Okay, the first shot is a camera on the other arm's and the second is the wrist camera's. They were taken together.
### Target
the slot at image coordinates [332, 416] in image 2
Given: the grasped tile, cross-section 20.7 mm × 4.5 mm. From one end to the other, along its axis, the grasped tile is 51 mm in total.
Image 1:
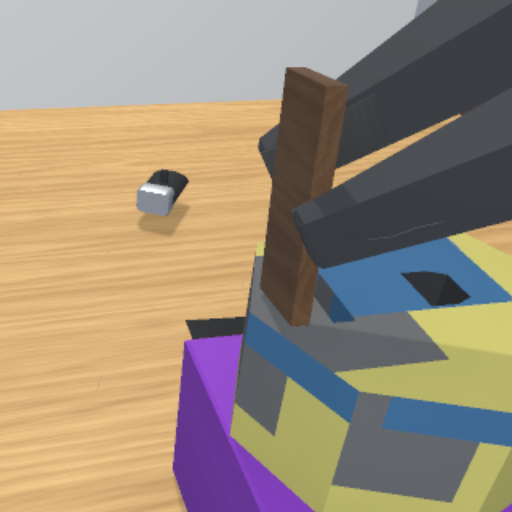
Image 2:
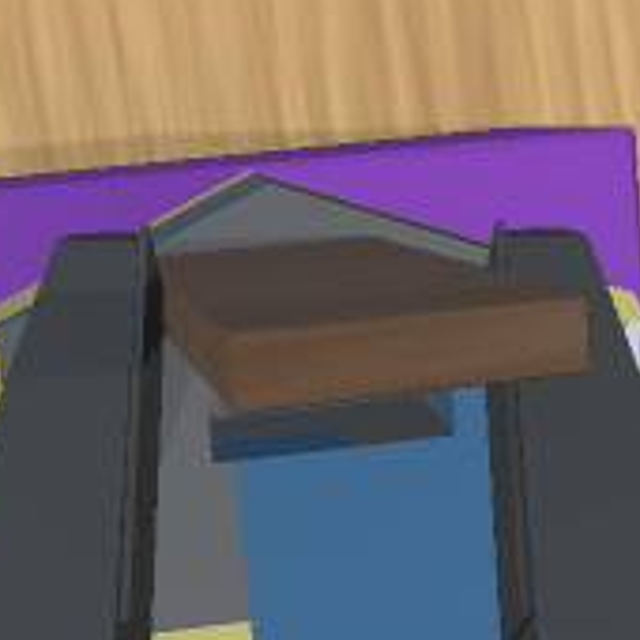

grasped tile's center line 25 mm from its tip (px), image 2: x=317, y=302
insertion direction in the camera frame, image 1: [-0.07, 0.77, 0.63]

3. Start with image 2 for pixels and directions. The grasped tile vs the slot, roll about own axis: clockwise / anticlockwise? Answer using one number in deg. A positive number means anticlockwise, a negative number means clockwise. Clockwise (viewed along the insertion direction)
-1
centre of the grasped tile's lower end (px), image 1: x=283, y=306
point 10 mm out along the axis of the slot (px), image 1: x=334, y=261

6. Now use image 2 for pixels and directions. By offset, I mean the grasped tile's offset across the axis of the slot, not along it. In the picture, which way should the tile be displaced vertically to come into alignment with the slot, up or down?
Down

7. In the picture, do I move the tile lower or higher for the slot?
Move it lower in the picture.
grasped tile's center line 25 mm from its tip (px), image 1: x=297, y=202
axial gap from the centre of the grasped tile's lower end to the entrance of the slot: 2.2 mm
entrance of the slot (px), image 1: x=326, y=297
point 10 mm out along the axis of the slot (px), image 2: x=344, y=439
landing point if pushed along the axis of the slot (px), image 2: x=255, y=269
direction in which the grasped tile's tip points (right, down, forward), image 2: [-0.23, -0.06, 0.97]

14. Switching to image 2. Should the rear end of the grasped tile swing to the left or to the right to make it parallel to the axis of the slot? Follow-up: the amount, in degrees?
7 deg left

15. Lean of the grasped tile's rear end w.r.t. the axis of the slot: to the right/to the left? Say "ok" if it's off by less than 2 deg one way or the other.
right
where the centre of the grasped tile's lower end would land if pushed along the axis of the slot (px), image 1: x=281, y=314
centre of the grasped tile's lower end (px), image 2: x=256, y=271
